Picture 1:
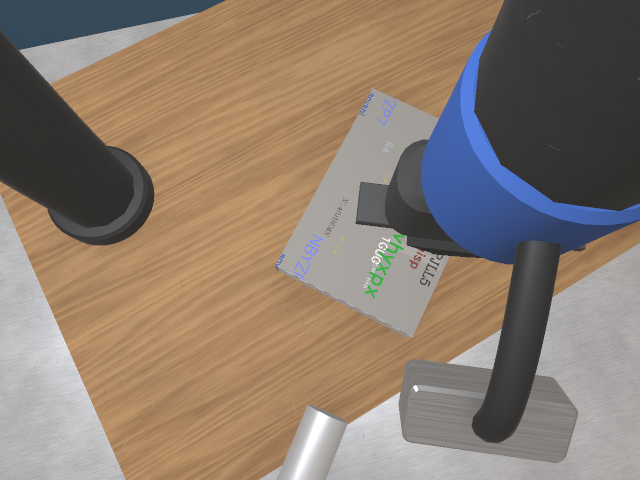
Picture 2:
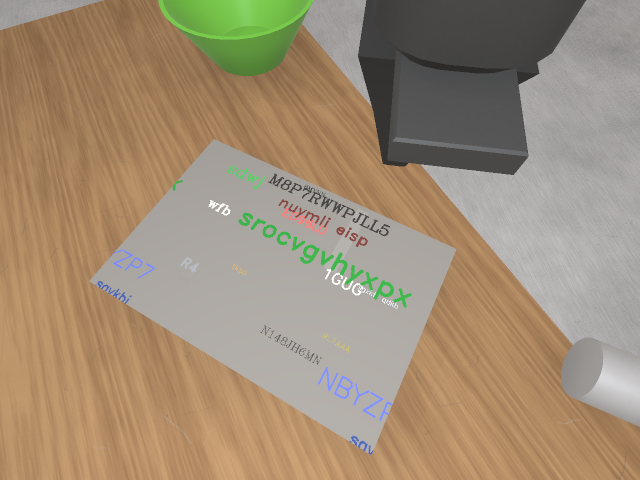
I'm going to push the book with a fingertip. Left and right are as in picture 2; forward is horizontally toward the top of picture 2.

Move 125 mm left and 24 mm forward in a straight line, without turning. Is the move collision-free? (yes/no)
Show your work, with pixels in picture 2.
Path of the gripper's tip: [393, 160] to [118, 120]
Height above the table: 103 mm to 103 mm
Nothing is in the way.
Answer: yes
